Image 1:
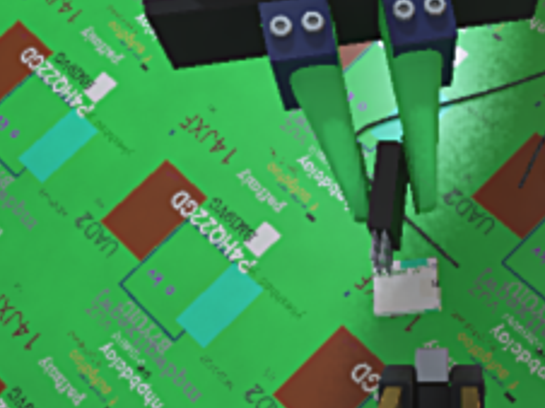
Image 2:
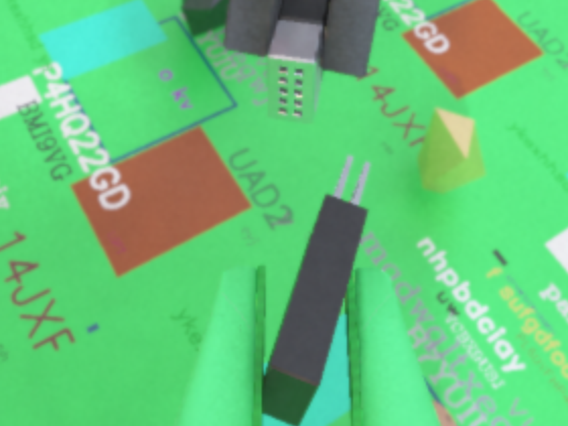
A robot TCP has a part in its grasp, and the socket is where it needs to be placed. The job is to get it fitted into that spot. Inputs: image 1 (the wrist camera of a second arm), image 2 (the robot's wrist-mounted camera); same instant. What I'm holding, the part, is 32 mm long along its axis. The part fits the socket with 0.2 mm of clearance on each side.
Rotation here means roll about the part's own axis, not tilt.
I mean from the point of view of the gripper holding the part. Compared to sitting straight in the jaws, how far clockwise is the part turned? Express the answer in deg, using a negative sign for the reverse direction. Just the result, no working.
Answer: 10

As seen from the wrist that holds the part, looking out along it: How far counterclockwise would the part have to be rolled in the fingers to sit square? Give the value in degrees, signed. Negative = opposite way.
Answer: 10

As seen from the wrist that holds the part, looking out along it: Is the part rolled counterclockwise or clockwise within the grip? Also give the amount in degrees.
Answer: Clockwise, 10 deg
